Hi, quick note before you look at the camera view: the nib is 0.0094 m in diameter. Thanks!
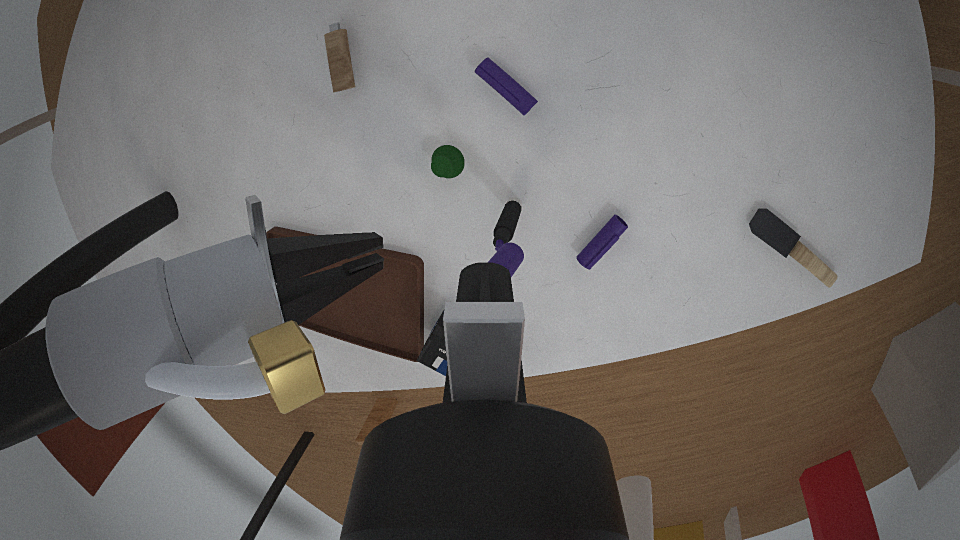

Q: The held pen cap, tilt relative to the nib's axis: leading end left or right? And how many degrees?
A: 12° right

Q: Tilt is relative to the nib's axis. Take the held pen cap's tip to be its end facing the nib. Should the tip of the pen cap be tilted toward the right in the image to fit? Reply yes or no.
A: no

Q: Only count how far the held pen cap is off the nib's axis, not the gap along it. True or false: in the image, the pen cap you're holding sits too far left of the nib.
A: False

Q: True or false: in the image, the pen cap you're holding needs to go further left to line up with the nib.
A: True

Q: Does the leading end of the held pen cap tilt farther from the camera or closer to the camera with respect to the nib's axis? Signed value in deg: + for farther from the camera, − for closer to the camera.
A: -4

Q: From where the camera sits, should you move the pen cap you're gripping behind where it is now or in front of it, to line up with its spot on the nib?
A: Behind

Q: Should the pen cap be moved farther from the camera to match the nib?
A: Yes
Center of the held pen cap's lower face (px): (512, 253)
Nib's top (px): (497, 249)
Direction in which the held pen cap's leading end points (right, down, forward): [0.41, -0.47, 0.78]
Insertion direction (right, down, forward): [0.20, -0.50, 0.84]
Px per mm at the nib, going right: 1.7
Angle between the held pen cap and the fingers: 24°
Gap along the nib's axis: 11 mm
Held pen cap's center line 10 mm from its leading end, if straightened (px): (509, 262)
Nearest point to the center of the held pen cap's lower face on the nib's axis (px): (494, 257)
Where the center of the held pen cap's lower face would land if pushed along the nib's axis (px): (514, 245)
